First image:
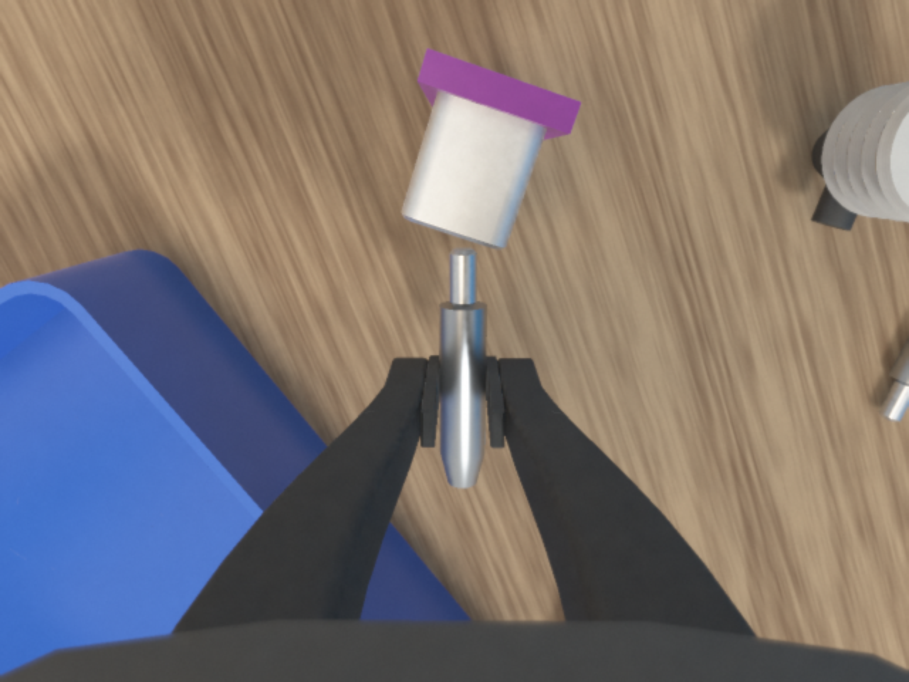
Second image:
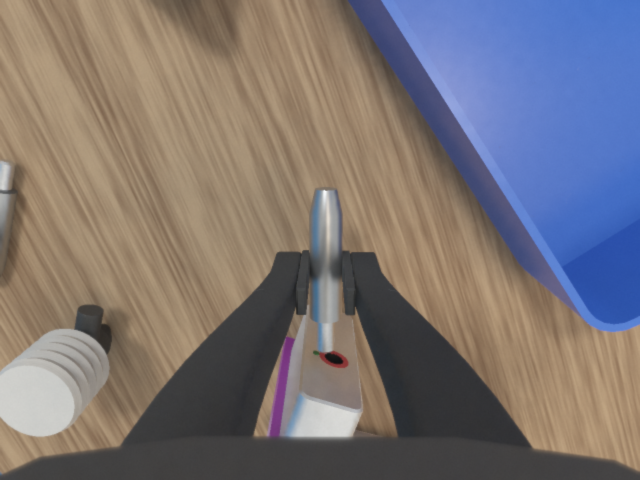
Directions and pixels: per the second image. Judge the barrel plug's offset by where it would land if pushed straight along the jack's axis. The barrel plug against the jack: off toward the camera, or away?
toward the camera

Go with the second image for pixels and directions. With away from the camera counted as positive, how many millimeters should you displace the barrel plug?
4.3 mm

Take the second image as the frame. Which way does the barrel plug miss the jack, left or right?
left

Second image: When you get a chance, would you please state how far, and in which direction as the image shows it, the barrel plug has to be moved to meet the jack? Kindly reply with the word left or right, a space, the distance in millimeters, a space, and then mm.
right 3.3 mm

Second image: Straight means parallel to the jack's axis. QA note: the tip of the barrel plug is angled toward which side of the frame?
Right
